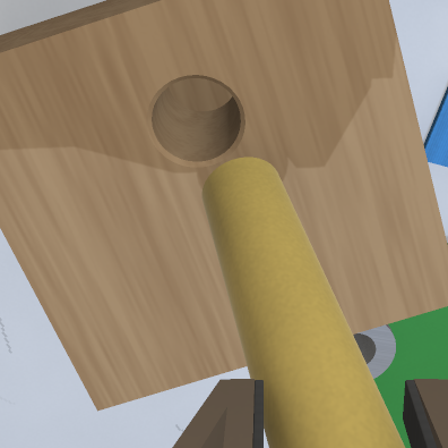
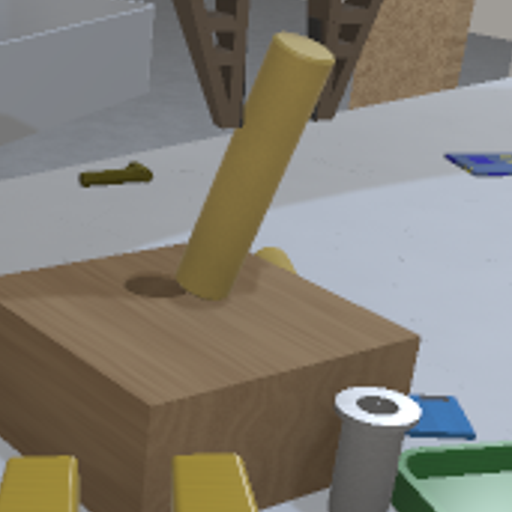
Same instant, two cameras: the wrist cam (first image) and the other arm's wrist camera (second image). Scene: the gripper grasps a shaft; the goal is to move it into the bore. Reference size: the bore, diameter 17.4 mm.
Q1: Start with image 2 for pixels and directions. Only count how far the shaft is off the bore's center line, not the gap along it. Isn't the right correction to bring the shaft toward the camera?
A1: No
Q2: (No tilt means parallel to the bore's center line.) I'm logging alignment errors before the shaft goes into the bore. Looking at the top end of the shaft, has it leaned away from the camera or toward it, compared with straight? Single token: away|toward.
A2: toward
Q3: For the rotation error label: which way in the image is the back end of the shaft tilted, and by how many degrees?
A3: Right, 15.5°
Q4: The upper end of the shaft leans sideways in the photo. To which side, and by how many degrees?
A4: Right, 15.5°
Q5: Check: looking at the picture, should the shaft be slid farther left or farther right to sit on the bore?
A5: Farther left
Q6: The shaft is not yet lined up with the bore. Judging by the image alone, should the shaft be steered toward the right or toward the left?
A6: Toward the left
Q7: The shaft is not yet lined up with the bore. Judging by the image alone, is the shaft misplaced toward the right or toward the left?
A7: Toward the right
